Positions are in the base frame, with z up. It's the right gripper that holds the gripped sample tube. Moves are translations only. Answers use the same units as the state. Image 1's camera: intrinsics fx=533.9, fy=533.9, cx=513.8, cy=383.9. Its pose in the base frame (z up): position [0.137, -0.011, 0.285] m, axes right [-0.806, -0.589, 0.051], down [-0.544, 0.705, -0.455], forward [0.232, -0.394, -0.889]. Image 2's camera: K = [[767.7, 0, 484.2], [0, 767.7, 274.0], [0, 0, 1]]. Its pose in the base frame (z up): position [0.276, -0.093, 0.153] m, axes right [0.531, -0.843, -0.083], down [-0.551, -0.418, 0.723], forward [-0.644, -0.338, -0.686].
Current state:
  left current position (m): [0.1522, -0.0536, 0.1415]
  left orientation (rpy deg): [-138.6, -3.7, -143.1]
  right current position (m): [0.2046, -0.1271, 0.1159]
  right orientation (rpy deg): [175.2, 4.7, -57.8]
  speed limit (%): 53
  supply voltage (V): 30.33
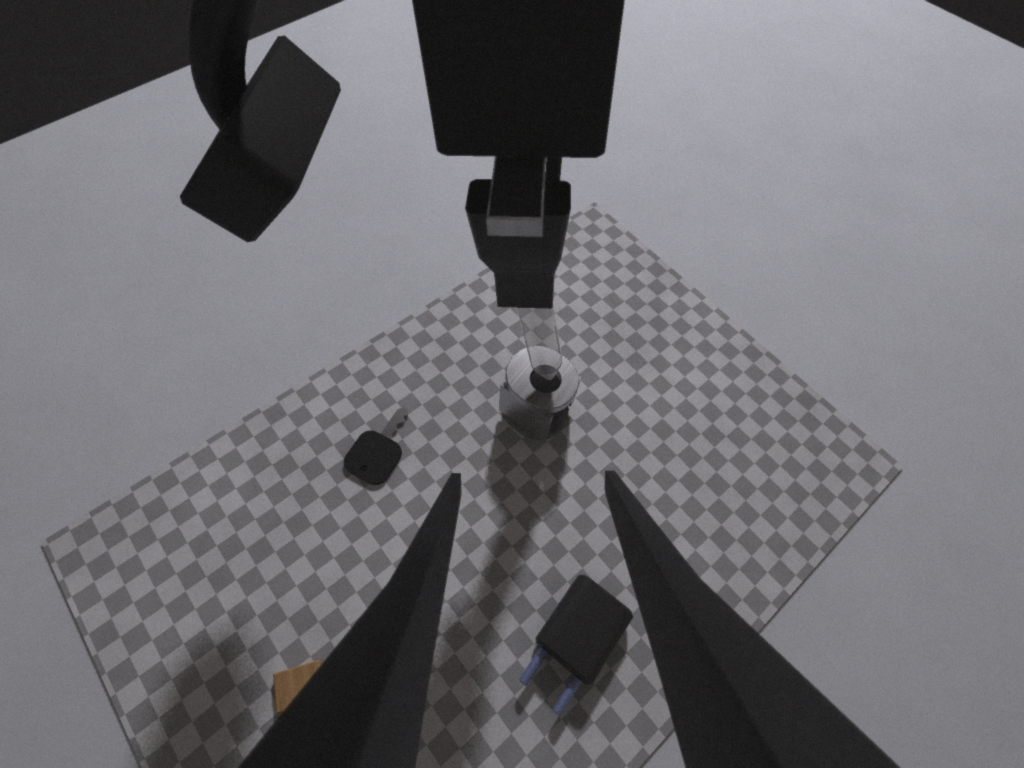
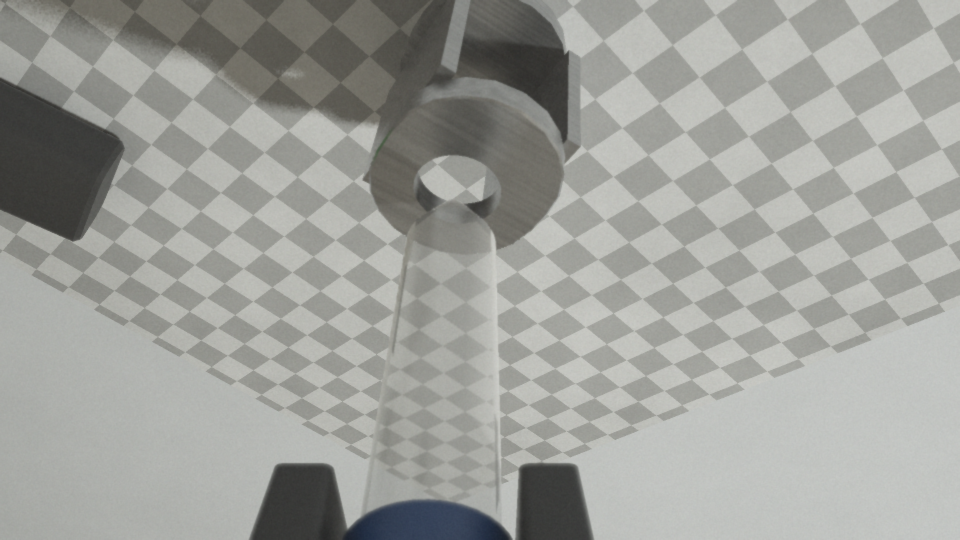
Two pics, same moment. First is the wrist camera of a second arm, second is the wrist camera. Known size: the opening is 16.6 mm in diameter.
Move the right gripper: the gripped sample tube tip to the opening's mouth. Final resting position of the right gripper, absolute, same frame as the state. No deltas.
[0.2063, -0.1266, 0.1129]
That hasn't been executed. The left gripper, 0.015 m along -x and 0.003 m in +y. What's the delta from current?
[-0.0150, 0.0030, 0.0000]
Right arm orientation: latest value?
[175.2, 4.7, -57.8]
